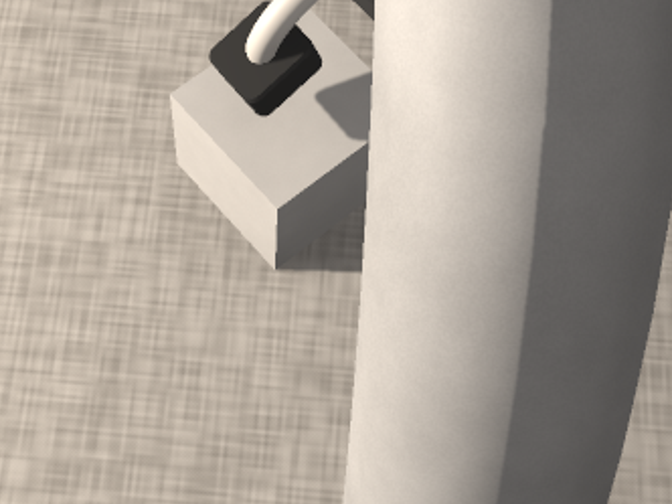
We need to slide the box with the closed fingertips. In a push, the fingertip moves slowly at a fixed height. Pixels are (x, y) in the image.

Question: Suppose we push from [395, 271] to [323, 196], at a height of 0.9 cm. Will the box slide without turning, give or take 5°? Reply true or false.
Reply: true
